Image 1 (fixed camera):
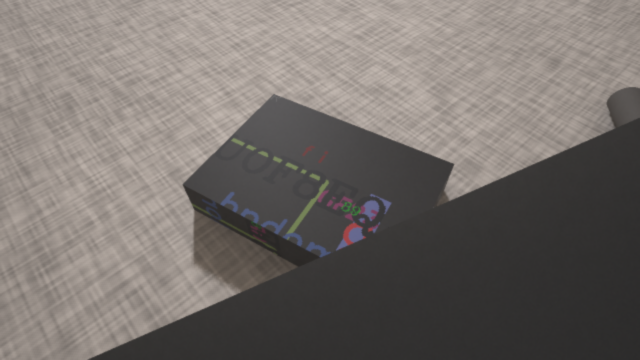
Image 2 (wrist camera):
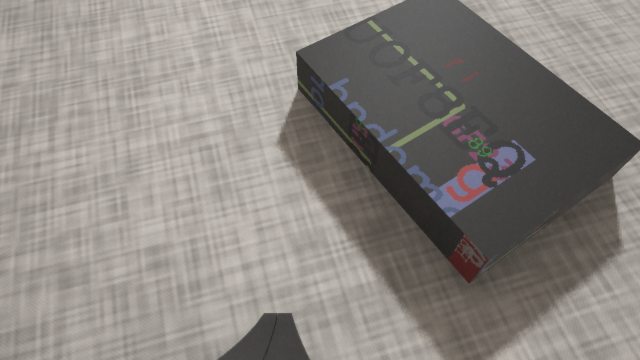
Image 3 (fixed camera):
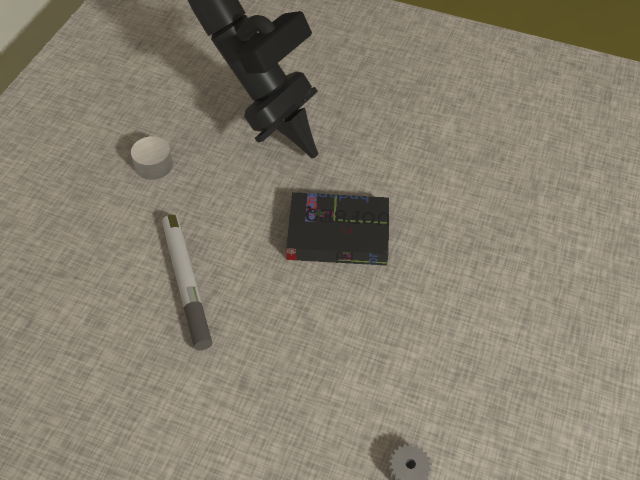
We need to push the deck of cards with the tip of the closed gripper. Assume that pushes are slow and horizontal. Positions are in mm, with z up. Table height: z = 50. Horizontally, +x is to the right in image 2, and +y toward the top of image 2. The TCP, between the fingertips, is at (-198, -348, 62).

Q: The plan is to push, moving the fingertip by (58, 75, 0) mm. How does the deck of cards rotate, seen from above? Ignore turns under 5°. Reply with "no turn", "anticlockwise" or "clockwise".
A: no turn

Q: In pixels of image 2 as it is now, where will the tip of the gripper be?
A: (458, 98)

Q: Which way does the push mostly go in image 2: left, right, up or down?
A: up

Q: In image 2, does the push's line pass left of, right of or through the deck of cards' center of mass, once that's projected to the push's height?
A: Through it

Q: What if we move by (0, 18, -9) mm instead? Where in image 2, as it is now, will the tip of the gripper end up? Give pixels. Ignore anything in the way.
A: (283, 266)

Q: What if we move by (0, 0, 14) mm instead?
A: (273, 305)
